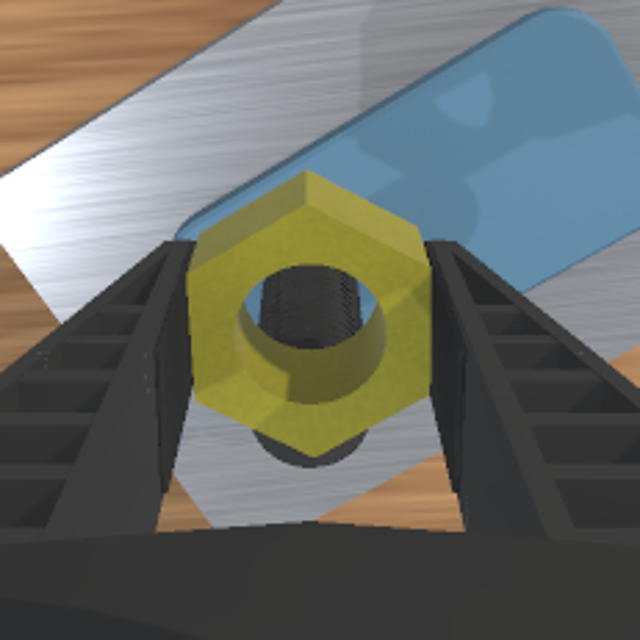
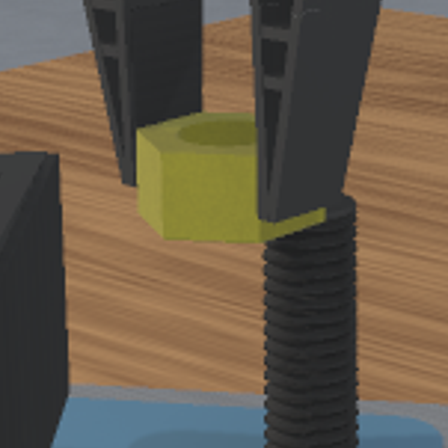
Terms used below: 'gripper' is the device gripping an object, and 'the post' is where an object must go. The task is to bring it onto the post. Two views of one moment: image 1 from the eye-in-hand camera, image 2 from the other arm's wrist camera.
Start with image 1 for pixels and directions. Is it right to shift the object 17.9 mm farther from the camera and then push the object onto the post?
Yes. It's already straight, so go ahead.
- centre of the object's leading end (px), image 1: [310, 287]
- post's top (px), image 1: [310, 416]
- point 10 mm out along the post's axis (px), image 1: [310, 459]
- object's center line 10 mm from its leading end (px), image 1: [310, 321]
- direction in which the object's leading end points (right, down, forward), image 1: [0.00, -0.28, 0.96]
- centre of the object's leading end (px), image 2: [230, 218]
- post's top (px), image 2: [309, 201]
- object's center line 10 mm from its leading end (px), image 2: [229, 155]
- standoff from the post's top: 1.3 mm
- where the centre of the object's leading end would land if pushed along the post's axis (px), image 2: [230, 225]
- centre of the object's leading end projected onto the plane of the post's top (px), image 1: [310, 283]
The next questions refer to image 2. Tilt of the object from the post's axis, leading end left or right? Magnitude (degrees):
0°
